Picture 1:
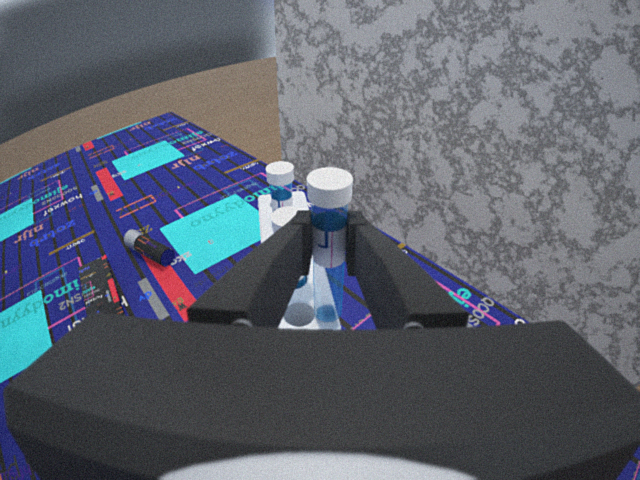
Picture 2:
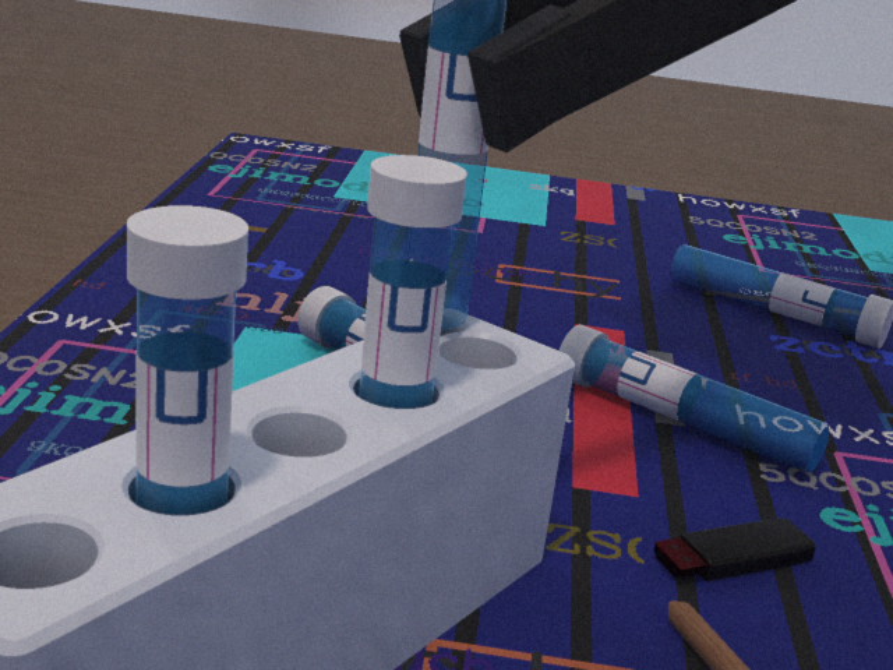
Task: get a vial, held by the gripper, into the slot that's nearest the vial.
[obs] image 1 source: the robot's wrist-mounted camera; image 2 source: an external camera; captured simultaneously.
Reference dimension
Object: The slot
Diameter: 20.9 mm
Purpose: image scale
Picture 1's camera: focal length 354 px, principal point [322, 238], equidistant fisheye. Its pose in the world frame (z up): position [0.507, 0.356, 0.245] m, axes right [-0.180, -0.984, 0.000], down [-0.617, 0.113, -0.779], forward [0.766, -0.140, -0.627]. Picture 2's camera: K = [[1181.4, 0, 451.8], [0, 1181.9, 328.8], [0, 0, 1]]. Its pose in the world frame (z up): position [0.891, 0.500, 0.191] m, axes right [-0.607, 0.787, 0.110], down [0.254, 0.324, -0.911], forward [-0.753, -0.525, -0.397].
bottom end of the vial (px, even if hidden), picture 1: [327, 312]
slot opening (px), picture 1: [299, 313]
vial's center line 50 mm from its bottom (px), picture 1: [328, 254]
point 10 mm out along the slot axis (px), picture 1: [298, 303]
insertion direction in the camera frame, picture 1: [0.00, 0.78, 0.63]
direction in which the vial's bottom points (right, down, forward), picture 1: [0.00, 0.78, 0.63]
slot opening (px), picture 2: [478, 349]
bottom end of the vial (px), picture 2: [433, 317]
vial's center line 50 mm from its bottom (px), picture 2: [454, 138]
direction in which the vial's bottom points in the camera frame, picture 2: [-0.11, 0.91, 0.40]
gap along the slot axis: 2 mm
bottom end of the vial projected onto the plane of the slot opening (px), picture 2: [433, 323]
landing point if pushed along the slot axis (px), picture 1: [327, 313]
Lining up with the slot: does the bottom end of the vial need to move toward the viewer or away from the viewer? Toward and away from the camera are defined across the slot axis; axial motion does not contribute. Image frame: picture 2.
toward
